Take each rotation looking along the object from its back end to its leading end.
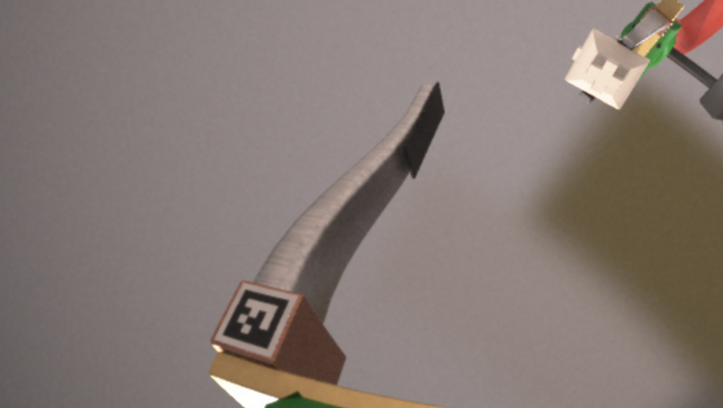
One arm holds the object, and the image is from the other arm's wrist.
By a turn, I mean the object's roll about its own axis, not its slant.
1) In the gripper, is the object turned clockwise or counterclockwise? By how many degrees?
7° clockwise
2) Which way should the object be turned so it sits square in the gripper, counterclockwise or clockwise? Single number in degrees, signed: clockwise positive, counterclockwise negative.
-7
